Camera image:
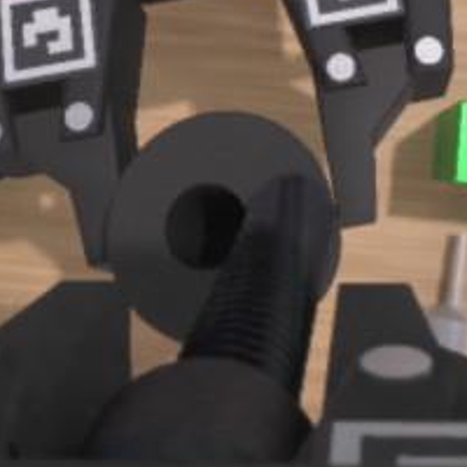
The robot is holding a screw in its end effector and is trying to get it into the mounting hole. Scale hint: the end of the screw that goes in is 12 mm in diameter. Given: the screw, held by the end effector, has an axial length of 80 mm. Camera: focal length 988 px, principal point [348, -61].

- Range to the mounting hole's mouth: 15.3 cm
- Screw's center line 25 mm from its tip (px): [273, 273]
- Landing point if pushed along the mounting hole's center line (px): [295, 214]

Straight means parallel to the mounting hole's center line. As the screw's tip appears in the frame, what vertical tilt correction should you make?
Tip tilted down

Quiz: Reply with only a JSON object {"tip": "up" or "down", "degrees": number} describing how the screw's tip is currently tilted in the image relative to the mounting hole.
{"tip": "up", "degrees": 21}

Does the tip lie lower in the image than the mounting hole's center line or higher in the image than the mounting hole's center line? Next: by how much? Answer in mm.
1.6 mm higher
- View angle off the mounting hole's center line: 9°
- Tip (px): [293, 212]
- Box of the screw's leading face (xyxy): [253, 172, 333, 251]
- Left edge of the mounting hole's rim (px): [164, 226]
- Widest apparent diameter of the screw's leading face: 80 px
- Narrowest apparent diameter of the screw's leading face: 79 px
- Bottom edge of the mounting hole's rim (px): [204, 270]

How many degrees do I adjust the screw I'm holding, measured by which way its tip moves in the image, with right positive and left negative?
-2°
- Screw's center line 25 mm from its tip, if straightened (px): [280, 195]

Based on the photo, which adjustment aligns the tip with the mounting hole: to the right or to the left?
Left

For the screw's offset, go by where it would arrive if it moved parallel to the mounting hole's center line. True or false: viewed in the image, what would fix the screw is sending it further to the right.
False
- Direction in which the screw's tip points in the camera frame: [0.04, -0.02, 1.00]

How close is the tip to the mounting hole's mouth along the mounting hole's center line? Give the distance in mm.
Unclear when looking along the axis: roughly 0 to 7 mm. A look from the side would help.
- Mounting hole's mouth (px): [206, 225]
